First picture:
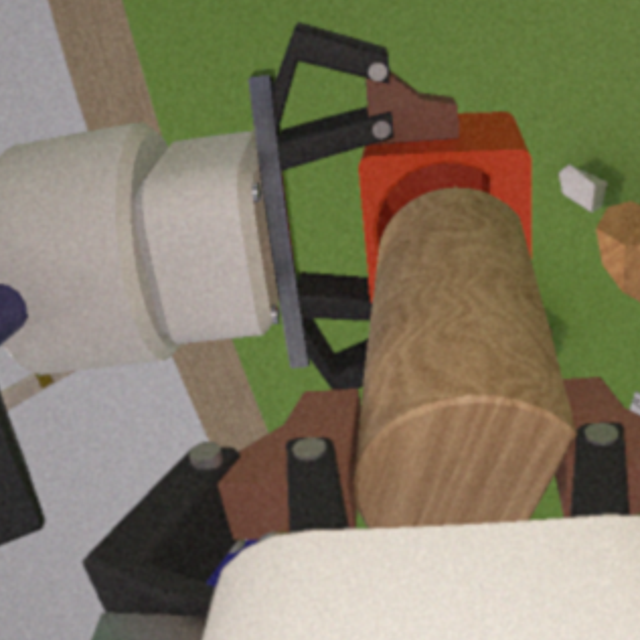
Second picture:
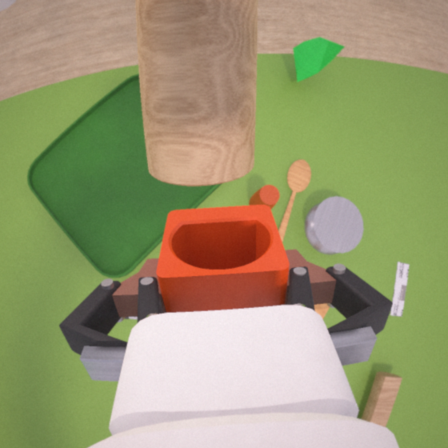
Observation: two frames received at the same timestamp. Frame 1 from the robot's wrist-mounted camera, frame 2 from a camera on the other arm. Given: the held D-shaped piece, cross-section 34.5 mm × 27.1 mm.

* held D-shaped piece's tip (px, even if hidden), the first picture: (455, 258)
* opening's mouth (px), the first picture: (448, 232)
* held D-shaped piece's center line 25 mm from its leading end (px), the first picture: (460, 315)
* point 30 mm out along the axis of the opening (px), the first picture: (451, 284)
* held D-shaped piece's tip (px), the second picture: (201, 165)
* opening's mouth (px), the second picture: (220, 235)
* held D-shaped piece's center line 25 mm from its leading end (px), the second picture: (198, 89)
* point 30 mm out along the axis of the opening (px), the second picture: (215, 157)
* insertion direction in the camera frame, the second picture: [0.03, 0.82, 0.57]
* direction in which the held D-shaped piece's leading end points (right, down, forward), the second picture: [0.00, 0.82, 0.57]
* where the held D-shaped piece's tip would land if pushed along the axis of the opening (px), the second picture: (207, 234)
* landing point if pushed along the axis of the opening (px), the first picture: (452, 214)
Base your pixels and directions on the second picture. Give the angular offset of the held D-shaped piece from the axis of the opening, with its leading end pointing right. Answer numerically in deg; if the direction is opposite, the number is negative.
-1.9
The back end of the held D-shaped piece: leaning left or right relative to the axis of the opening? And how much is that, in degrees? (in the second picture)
1.9° right
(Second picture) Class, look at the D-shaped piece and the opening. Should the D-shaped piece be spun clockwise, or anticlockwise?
anticlockwise
